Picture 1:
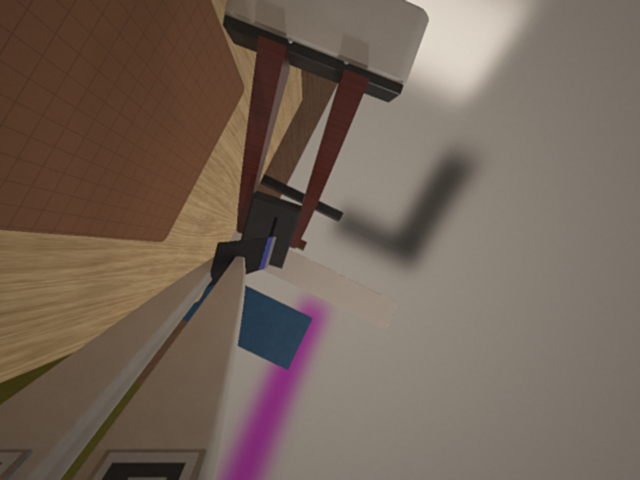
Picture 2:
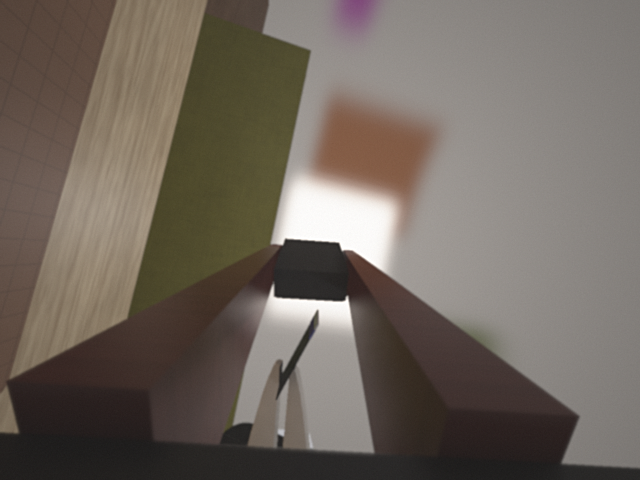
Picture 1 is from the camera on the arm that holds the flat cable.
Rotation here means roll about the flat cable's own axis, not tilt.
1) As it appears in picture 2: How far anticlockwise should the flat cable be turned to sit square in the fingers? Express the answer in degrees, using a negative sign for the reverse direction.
-18
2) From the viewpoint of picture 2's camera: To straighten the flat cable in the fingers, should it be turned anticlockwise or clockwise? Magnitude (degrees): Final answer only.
Clockwise, 18°
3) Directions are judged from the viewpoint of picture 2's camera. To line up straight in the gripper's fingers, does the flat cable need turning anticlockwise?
No
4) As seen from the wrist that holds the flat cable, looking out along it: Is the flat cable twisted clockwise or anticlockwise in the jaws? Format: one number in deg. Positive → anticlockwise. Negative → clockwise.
-18
